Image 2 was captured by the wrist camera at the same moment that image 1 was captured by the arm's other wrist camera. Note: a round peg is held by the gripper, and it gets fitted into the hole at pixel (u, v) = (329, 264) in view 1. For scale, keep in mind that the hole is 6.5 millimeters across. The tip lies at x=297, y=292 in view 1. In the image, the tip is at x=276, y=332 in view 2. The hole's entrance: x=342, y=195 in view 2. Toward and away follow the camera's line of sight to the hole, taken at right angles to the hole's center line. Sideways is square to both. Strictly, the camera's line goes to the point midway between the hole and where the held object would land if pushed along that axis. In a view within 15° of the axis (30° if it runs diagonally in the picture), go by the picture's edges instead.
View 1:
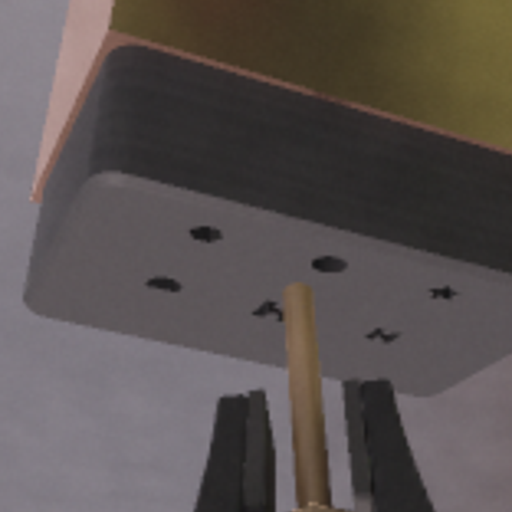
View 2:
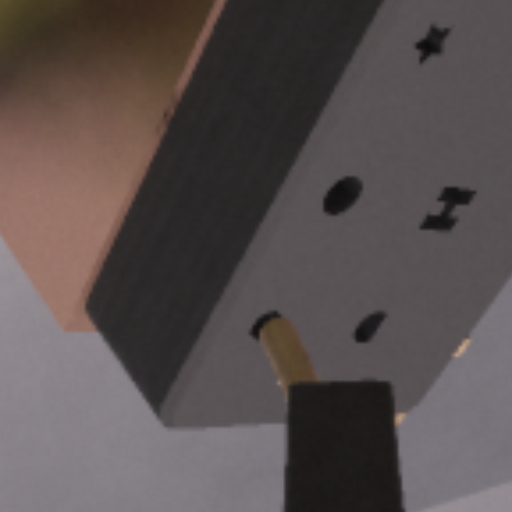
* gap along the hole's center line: 14.8 mm
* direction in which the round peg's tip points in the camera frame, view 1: [-0.02, -0.70, 0.72]
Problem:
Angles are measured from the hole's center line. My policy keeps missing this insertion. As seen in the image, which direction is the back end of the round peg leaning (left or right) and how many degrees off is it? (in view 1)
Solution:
Right, 6 degrees
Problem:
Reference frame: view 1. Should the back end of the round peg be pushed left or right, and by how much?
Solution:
Left, 6°
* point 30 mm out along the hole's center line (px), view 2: x=474, y=335
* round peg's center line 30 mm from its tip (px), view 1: x=310, y=461
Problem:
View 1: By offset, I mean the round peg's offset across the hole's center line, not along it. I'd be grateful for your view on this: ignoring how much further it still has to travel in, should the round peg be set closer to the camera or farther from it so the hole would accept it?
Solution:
farther
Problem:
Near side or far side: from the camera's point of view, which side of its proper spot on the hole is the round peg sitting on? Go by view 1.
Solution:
Near side
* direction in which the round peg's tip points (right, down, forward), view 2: [-0.28, -0.69, 0.66]
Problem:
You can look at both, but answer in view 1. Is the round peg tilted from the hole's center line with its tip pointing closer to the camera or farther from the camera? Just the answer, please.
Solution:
farther
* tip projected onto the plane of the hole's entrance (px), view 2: x=219, y=261
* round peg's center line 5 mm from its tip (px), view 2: x=288, y=357
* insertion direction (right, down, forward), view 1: [0.07, -0.86, 0.51]
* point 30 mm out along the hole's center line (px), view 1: x=324, y=427
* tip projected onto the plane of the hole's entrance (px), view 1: x=301, y=210
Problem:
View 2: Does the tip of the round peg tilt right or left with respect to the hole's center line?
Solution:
right
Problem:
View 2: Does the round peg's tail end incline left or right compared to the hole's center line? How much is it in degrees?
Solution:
left, 9 degrees
